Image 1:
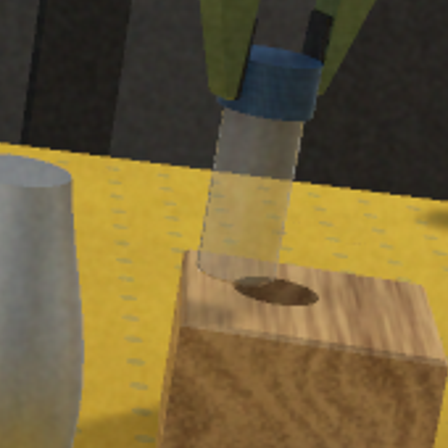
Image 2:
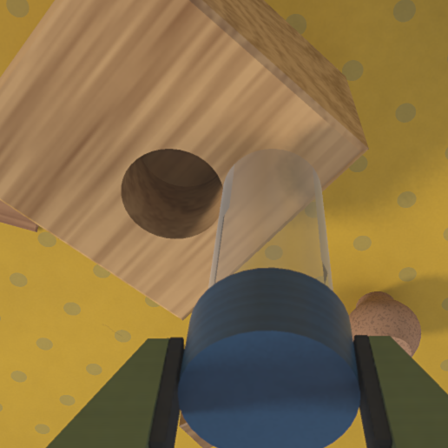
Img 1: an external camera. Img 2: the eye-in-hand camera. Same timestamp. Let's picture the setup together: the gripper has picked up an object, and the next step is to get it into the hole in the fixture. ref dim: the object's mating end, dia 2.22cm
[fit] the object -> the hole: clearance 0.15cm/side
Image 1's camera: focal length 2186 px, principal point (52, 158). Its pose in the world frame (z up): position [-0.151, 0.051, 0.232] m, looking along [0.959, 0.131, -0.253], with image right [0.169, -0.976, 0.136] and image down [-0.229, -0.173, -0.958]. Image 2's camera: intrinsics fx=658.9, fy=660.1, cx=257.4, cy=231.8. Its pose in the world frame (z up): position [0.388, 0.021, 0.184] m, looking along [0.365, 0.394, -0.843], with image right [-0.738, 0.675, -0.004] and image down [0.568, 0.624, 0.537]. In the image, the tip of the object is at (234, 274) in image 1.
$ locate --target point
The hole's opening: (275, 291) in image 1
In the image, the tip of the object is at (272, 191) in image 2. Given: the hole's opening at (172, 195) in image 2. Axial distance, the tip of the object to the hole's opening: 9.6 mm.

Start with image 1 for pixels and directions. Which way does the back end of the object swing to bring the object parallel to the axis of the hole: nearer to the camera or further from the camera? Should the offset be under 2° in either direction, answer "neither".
neither
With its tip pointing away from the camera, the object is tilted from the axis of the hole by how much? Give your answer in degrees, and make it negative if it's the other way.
-1
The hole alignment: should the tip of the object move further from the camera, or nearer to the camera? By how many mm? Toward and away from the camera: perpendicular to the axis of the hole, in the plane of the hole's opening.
Further, 22 mm
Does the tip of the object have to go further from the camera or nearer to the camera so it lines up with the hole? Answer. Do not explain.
Further
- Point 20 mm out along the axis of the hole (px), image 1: (286, 225)
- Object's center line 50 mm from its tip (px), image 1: (266, 100)
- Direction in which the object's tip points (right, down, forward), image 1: [-0.15, 0.96, 0.24]
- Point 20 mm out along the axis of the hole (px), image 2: (162, 240)
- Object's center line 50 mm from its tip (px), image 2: (269, 342)
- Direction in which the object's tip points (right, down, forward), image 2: [0.03, -0.54, 0.84]
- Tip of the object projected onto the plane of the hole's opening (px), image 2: (271, 172)
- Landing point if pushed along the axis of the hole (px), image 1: (229, 306)
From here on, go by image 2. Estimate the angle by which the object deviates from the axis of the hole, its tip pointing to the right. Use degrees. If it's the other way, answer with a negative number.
1
